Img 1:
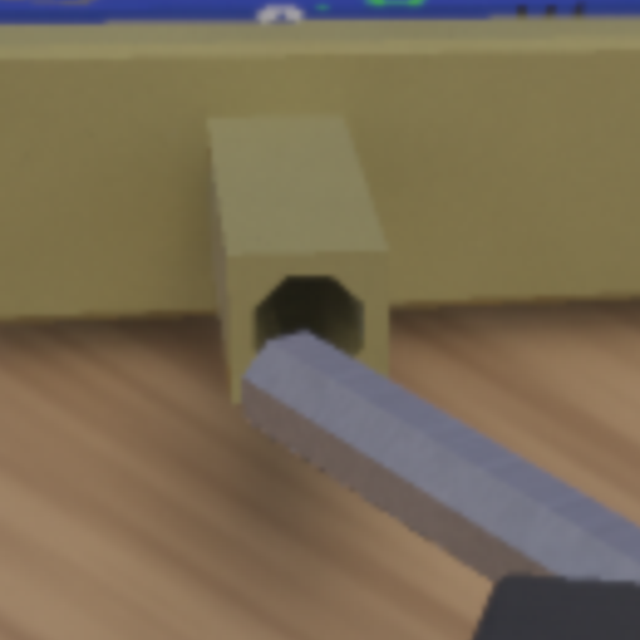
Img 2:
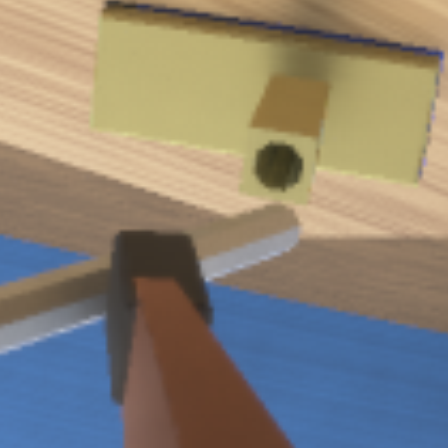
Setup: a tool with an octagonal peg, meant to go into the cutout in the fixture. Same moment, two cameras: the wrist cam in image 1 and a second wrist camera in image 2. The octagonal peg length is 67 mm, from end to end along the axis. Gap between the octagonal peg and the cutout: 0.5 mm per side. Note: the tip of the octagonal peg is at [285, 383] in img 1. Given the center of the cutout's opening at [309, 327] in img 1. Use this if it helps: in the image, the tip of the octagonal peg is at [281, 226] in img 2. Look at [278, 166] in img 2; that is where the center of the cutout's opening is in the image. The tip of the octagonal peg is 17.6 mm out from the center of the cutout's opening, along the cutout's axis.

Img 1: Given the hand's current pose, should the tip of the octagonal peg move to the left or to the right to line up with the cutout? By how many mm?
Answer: right, 2.3 mm

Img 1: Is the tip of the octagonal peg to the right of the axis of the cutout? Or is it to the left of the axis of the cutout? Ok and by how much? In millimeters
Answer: left, 2.3 mm

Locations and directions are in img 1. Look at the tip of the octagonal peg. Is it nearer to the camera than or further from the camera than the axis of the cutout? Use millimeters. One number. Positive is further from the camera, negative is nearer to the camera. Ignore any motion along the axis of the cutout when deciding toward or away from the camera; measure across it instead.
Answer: -3.3

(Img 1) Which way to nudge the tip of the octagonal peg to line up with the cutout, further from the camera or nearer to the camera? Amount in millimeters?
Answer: further, 3.3 mm

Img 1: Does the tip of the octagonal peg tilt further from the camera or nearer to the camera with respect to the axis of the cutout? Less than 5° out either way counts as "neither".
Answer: nearer

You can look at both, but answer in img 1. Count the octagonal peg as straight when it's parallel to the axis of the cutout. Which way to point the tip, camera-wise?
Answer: Away from the camera.
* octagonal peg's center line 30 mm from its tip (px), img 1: [581, 566]
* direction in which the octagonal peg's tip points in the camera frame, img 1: [-0.66, -0.34, 0.67]
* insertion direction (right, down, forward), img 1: [-0.22, -0.37, 0.90]
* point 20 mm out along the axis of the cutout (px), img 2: [263, 210]
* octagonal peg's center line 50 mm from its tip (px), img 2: [29, 310]
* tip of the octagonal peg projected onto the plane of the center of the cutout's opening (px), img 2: [292, 186]
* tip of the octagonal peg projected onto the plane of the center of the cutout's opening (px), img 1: [268, 291]

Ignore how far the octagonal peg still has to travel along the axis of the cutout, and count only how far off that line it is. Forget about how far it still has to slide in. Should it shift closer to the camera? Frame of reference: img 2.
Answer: Yes

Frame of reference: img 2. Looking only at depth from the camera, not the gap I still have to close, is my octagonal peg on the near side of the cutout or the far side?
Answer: It's on the far side.

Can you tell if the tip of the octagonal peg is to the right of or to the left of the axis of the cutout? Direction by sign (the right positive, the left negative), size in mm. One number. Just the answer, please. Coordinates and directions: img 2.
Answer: 3.2

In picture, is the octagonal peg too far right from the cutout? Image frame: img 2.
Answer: Yes
